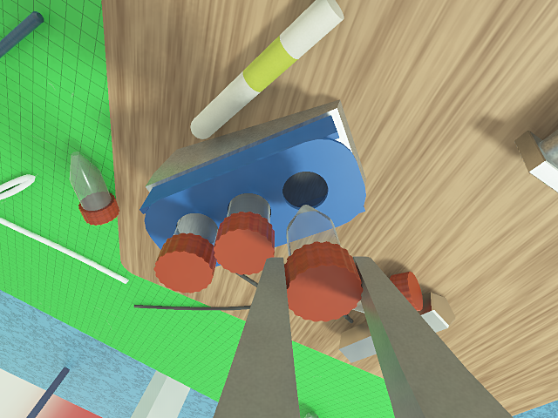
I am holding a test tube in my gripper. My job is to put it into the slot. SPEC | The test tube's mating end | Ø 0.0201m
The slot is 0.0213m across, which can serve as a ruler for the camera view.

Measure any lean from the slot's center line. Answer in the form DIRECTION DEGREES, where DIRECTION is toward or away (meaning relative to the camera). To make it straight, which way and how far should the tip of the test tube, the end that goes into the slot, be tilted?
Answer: toward 2.9
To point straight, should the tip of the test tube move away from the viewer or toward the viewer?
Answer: toward
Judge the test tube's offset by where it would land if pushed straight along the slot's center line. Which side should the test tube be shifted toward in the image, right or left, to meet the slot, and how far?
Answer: Right, 1 mm
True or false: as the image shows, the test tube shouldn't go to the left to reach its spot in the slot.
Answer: True
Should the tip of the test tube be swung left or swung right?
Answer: It should be swung right.
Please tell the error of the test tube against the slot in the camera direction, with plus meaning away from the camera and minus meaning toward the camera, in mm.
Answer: +5 mm
